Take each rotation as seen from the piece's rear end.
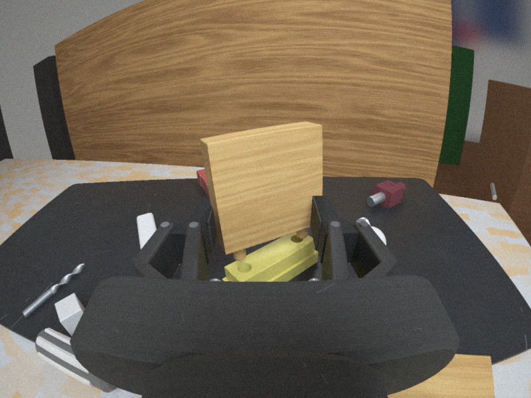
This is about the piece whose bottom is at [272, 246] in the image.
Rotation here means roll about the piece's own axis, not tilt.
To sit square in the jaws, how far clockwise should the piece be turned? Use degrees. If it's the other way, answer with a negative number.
+25

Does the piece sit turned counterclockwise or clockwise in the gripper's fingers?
counterclockwise
